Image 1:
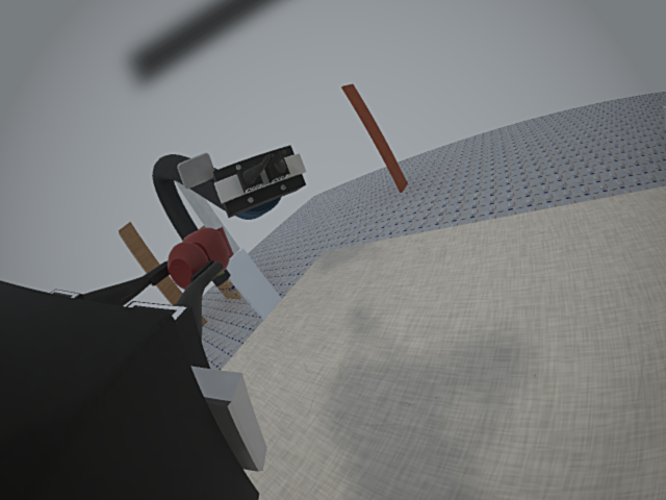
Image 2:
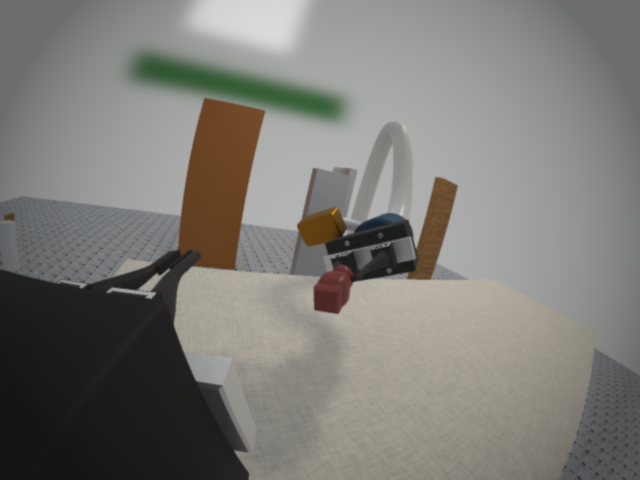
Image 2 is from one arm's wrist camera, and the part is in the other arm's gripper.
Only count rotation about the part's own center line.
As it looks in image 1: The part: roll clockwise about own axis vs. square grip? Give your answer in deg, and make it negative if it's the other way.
-18.5
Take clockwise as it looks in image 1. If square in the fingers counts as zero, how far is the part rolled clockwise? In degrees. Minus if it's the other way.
-18.5
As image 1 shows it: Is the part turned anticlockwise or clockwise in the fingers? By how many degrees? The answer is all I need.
18.5° anticlockwise
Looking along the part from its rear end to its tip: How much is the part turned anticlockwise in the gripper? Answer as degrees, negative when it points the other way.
+18.5
